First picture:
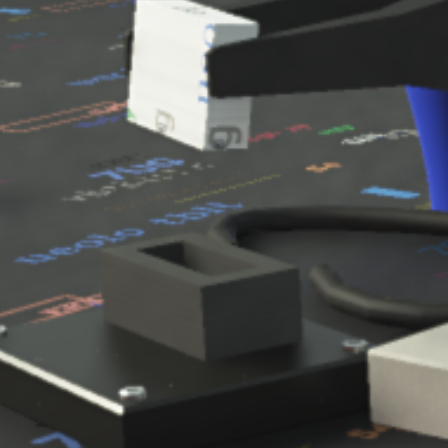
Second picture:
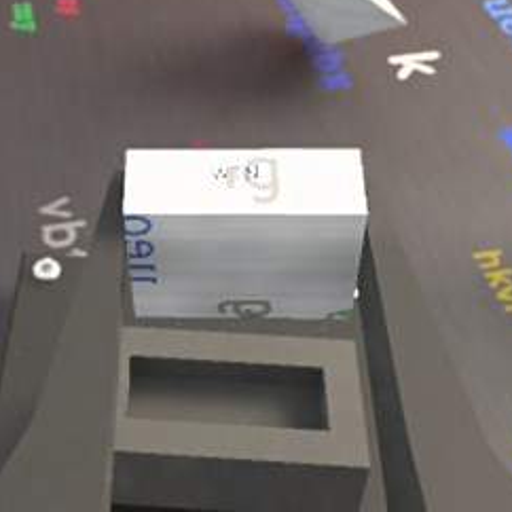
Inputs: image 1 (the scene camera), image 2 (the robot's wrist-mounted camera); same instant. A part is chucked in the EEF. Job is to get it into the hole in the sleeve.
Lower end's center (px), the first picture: (186, 134)
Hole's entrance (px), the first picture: (196, 258)
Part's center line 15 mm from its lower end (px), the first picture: (192, 58)
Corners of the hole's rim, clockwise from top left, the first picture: (134, 249), (183, 240), (261, 267), (211, 276)
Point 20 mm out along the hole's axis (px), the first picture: (190, 159)
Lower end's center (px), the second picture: (241, 286)
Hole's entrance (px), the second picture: (226, 391)
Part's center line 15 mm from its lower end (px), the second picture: (242, 224)
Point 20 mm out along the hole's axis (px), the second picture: (235, 309)
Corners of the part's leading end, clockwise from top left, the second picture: (138, 255), (343, 256), (351, 318), (135, 316)
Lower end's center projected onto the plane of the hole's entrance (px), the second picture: (229, 390)
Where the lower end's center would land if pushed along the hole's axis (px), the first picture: (194, 258)

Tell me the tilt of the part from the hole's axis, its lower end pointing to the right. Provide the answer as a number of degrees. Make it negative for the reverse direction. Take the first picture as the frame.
-8.5

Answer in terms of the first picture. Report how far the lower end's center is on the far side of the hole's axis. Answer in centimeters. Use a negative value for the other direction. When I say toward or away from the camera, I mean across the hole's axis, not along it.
0.03

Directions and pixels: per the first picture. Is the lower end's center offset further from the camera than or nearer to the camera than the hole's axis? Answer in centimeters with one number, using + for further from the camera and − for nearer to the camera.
0.03

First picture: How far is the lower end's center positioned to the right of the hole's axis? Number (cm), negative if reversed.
-0.04

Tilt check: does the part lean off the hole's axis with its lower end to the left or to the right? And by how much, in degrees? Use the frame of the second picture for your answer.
Right, 3.0°

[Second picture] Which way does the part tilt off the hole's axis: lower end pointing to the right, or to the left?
Right
